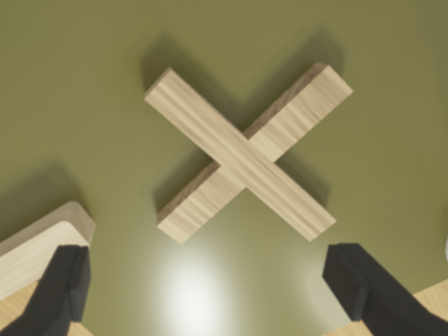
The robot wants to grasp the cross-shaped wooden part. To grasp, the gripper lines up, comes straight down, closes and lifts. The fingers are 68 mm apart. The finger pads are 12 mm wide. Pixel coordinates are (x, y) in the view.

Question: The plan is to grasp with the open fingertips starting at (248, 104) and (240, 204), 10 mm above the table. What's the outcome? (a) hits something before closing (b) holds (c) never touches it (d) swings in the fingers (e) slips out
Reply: b
